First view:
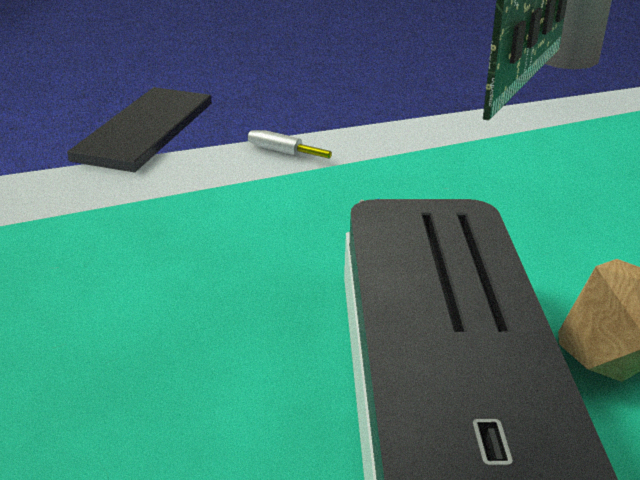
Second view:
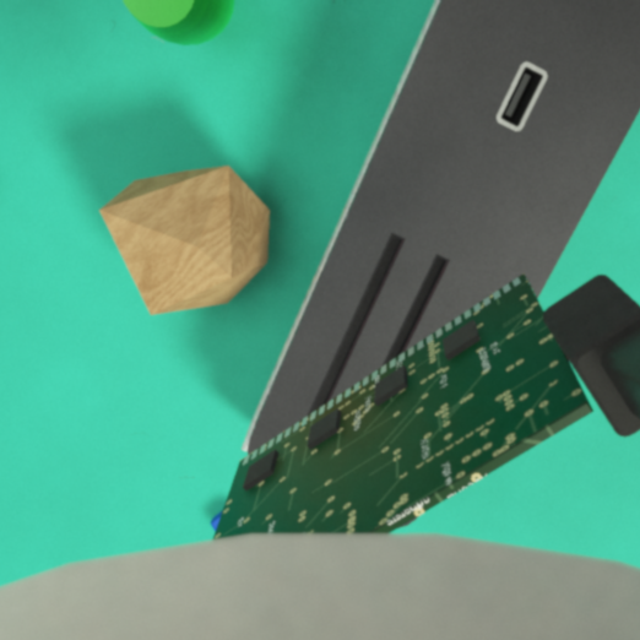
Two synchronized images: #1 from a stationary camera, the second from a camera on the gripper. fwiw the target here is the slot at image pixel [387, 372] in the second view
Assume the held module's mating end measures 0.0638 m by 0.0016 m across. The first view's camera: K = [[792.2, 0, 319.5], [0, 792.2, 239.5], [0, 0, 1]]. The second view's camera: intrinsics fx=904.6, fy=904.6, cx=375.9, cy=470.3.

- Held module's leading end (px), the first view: (525, 80)
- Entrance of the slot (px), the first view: (441, 265)
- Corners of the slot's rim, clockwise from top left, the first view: (422, 213), (430, 213), (464, 330), (455, 330)
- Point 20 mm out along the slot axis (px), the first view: (447, 210)
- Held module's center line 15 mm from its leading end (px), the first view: (534, 19)
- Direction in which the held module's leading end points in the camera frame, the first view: [-0.01, 0.87, 0.49]
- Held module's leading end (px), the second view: (376, 374)
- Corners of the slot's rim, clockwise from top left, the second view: (437, 257), (446, 262), (341, 475), (333, 471)
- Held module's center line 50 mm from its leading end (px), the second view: (370, 506)
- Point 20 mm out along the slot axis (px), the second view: (387, 397)
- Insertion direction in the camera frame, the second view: [0.00, -0.41, 0.91]
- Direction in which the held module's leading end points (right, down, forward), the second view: [0.02, -0.45, 0.89]
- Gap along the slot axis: 68 mm
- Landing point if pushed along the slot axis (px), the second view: (376, 290)
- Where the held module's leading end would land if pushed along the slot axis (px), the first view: (490, 300)

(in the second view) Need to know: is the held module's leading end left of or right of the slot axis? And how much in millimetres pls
Left, 2 mm

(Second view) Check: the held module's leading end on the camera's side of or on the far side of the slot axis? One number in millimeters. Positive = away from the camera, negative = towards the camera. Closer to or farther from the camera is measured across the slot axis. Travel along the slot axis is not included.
-22

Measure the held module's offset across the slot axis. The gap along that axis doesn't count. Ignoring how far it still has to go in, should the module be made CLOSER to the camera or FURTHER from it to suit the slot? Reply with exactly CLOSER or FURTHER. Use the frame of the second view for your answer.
FURTHER

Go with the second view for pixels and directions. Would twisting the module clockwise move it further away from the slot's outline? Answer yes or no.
Yes

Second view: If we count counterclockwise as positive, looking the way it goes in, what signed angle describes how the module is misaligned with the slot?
-30°

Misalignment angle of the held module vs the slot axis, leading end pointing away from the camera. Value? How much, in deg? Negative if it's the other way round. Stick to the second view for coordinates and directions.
-3

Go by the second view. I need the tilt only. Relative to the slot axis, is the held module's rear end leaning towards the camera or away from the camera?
Away
